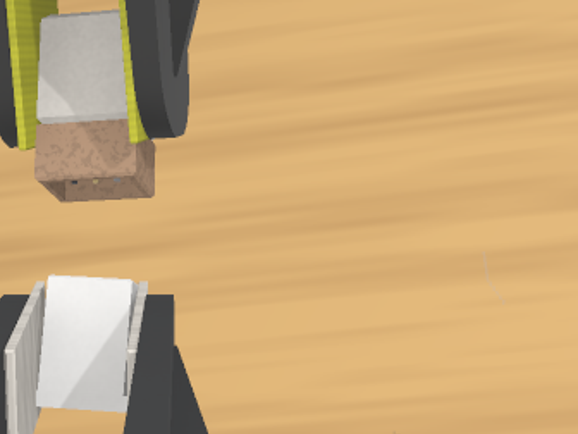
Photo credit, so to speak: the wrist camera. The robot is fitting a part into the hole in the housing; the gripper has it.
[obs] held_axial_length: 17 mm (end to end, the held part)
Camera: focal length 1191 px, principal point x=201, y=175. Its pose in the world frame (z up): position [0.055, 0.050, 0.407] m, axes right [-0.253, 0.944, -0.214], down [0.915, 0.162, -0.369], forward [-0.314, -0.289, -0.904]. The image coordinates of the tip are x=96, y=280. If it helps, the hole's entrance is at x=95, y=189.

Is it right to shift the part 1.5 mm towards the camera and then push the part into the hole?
No. Swing the part's rear end 3 degrees right and 6 degrees towards the camera, pivoting on its tip. Roll it 5 degrees counterclockwise, as seen from its rear end. Then make that move, and push it straight in.
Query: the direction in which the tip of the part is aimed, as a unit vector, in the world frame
[-0.97, -0.15, 0.17]
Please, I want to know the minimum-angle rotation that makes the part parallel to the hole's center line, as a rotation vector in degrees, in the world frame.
[2, -5, 5]
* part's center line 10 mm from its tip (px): x=90, y=356
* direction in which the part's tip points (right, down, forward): [0.07, -0.98, 0.20]
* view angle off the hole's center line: 73 degrees
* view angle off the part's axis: 84 degrees
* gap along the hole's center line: 12.1 mm
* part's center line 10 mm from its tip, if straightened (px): x=94, y=356
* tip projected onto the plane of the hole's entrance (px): x=98, y=192
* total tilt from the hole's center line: 7 degrees
